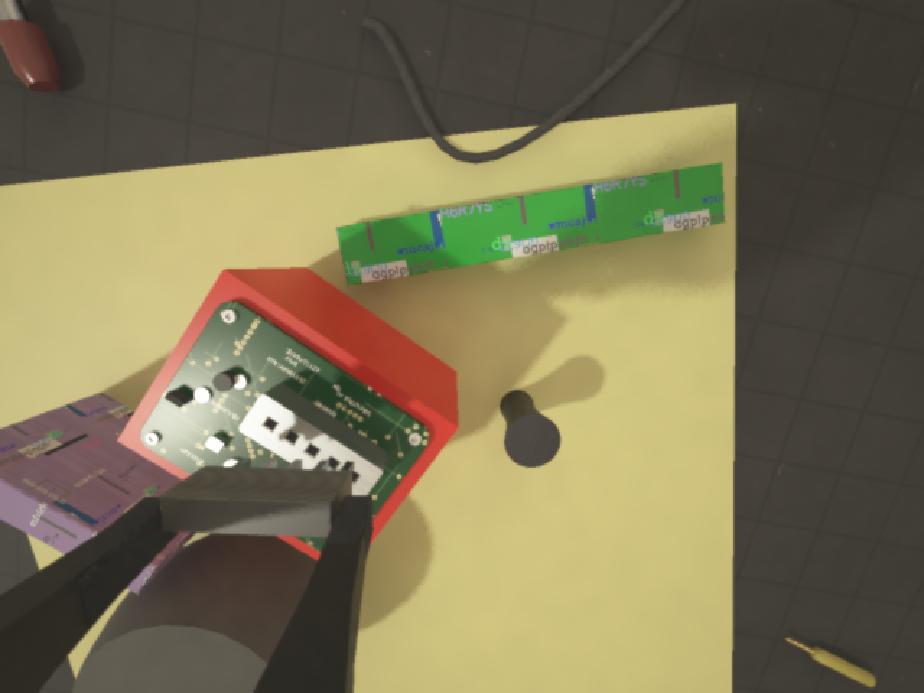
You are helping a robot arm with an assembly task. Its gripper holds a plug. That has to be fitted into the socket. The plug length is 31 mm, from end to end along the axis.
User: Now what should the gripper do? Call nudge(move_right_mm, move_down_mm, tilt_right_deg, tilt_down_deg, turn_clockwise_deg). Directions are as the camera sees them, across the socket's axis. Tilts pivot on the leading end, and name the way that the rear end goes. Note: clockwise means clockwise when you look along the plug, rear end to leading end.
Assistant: nudge(0.6, 0.9, 3, 2, 35)

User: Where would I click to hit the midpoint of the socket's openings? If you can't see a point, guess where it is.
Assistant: [311, 450]

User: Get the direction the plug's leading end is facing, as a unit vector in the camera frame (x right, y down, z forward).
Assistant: [0.03, -0.15, 0.99]

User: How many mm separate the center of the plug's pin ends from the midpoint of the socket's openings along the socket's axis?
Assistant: 10.7 mm

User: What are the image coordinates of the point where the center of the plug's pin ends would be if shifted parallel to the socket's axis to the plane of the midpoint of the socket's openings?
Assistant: [310, 448]

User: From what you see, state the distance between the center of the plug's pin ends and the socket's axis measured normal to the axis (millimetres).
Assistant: 1.1
